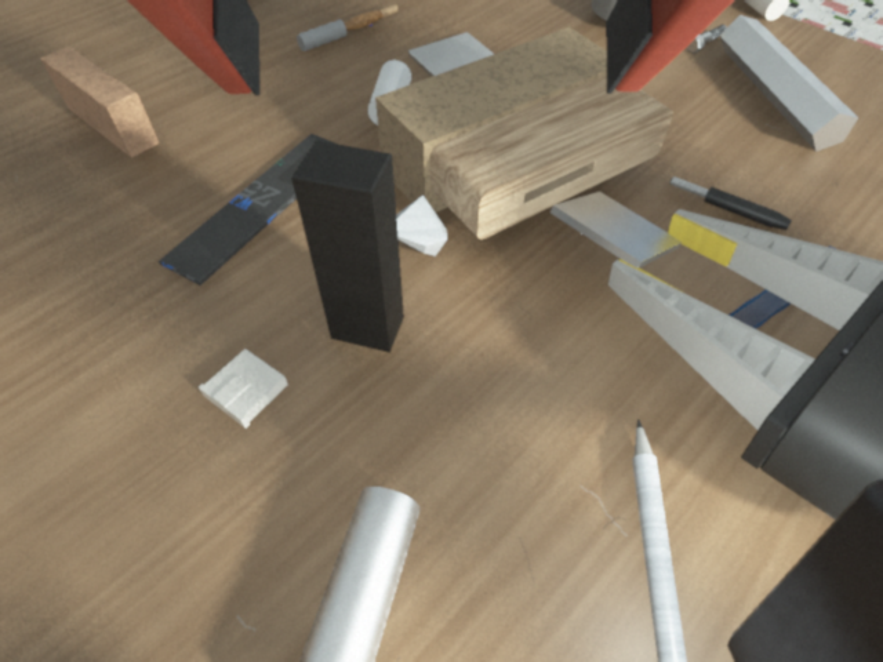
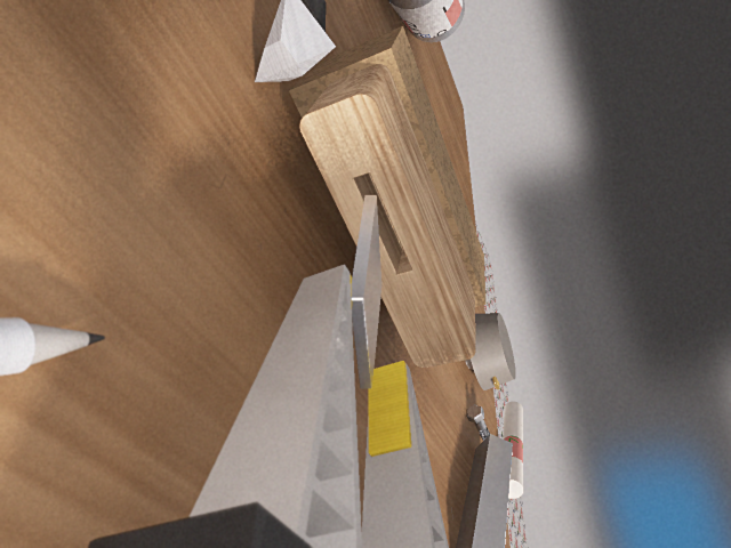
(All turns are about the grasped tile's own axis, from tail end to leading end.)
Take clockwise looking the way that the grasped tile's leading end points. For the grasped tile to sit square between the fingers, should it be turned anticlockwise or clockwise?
Anticlockwise

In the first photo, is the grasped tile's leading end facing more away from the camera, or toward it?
Away

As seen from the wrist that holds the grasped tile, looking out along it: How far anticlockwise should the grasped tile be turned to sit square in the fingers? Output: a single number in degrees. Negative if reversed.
21

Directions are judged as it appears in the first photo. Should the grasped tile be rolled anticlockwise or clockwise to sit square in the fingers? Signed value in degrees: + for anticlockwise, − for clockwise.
21
